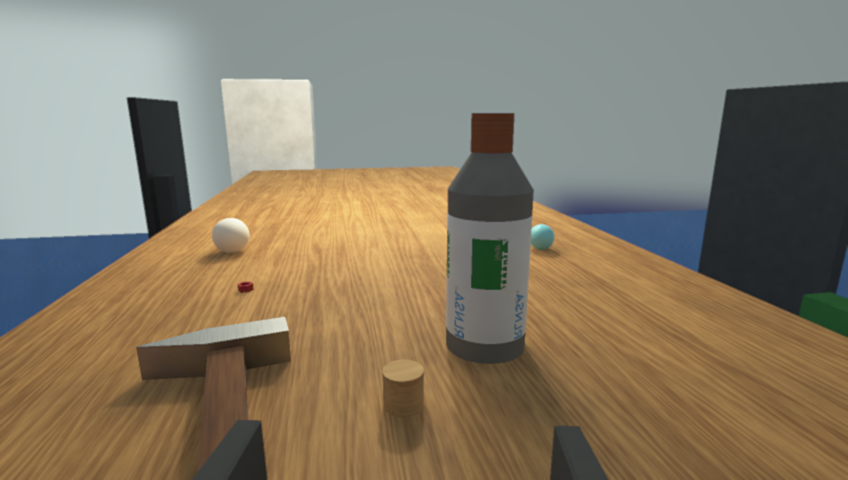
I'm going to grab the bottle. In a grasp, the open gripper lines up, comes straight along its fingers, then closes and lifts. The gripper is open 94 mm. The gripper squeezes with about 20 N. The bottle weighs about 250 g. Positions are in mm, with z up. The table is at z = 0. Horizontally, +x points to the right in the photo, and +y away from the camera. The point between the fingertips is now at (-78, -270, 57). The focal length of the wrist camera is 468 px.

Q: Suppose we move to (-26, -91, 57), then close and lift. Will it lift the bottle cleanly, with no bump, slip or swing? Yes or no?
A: Yes

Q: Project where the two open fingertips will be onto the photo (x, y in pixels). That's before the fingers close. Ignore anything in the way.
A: (422, 273) and (557, 274)

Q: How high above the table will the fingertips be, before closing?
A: 57 mm

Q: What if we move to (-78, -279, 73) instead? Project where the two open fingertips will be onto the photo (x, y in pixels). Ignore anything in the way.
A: (250, 427) and (562, 433)

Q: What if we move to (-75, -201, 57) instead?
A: (317, 349) and (517, 351)

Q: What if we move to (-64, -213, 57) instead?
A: (336, 362) and (547, 365)

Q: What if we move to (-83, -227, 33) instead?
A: (289, 429) and (508, 433)

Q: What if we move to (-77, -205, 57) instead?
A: (310, 353) and (514, 356)

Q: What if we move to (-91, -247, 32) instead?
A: (256, 466) and (497, 471)
